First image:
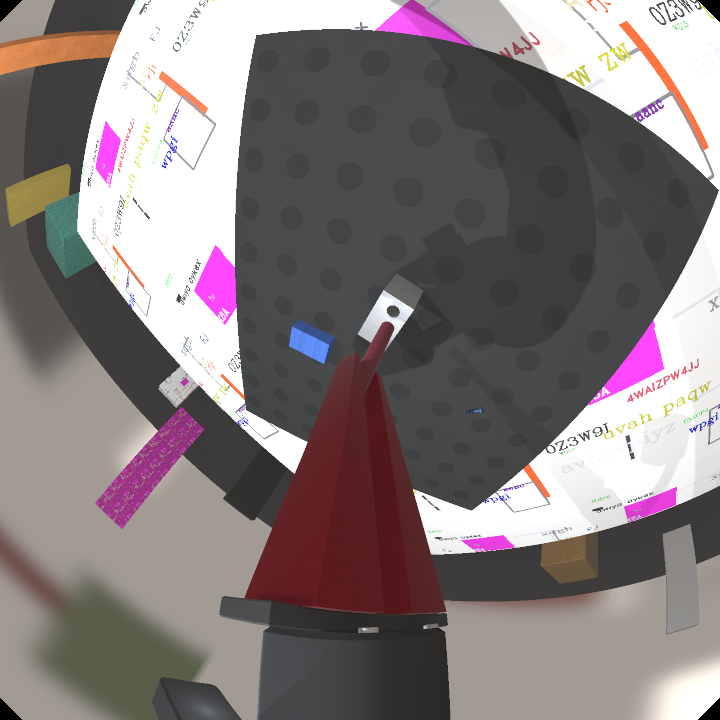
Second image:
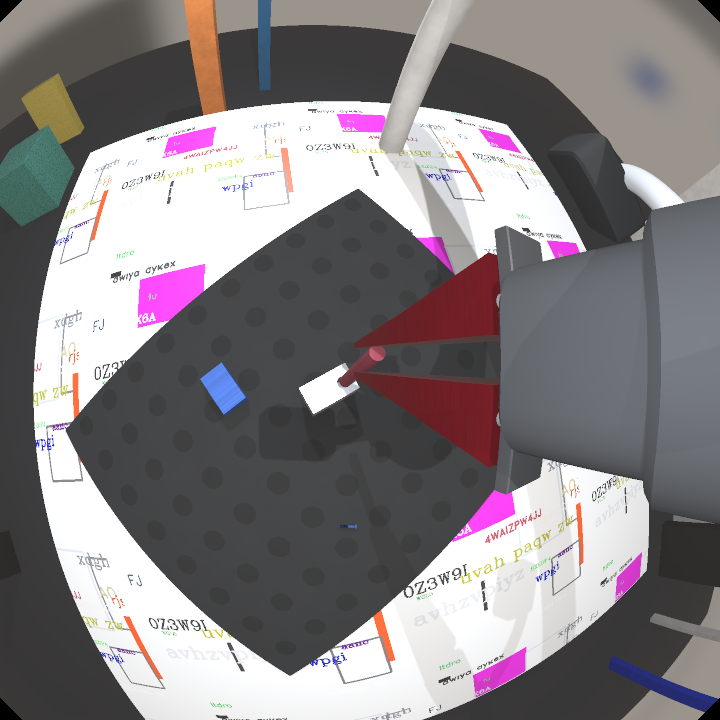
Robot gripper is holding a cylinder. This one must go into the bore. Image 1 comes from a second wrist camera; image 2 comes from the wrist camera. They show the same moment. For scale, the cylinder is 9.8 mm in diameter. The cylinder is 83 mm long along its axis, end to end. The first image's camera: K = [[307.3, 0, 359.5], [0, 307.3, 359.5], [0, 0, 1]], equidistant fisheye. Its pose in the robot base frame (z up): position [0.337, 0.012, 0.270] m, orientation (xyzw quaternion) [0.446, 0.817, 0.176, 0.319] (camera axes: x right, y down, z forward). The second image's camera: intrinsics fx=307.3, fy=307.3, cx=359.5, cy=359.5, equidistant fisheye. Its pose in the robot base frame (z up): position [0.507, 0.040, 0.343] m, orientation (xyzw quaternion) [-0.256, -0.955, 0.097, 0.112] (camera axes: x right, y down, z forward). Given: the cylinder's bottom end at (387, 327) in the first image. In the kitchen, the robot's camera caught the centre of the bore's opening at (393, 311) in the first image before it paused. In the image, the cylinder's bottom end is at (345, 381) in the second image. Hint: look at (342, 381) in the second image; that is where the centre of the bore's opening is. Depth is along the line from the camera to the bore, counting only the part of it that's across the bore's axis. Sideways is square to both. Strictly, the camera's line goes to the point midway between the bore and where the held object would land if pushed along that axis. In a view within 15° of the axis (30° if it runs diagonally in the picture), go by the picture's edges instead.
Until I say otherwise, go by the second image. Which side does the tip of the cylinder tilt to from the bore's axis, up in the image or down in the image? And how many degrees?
Down, 1 degree
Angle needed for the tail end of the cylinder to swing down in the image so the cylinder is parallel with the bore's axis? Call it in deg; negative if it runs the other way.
+1
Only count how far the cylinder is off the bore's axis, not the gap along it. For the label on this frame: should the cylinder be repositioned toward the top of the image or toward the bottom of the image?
Top
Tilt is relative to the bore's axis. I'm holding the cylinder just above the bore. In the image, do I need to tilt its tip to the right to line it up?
Yes
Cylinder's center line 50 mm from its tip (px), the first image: (367, 367)
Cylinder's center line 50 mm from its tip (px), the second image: (361, 366)
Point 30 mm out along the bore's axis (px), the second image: (346, 375)
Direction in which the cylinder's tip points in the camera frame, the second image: [-0.27, 0.26, 0.93]
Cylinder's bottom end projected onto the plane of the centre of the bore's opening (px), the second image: (342, 385)
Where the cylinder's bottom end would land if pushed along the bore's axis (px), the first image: (395, 314)
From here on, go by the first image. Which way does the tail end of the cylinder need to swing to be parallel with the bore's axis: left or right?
Left
